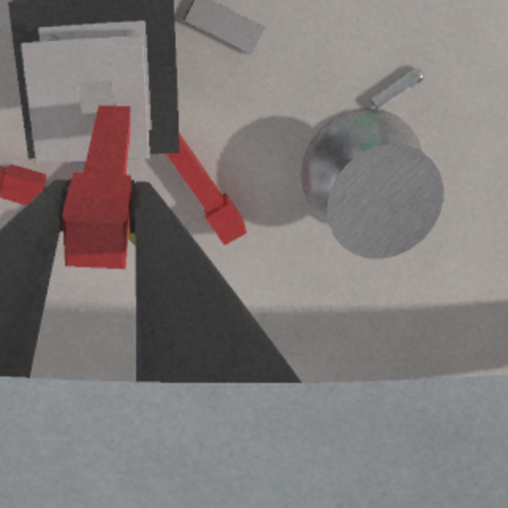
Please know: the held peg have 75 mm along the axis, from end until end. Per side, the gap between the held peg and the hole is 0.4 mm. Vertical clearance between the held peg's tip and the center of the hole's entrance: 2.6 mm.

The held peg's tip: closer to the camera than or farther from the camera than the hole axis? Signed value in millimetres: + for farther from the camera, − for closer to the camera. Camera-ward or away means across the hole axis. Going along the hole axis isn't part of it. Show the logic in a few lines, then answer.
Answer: Tip at (114, 119), hole at (96, 97)
Gap along the axis ≈ 2.6 mm
Pushed straight in, it lands at (115, 117)
Its miss has a component of 13.1 px farther from the camera
Scale that way ≈ 2.67 px/mm
Offset = 13.1 / 2.67 = 4.9 mm
Answer: 4.9
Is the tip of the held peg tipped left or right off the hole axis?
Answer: left
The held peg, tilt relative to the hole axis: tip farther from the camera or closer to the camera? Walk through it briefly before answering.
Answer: Tip at (114, 119)
50 mm back along its center line: (102, 193)
If it were straight, that would be at (101, 175)
The difference has a component of 16.9 px farther from the camera
At about 3.26 px/mm, that's 16.9 / 3.26 = 5.2 mm
Its rear end leans asin(5.2 / 50) = 6° that way, so its tip points closer to the camera
Answer: closer
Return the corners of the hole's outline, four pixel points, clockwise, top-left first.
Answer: (77, 82), (111, 80), (114, 113), (80, 114)
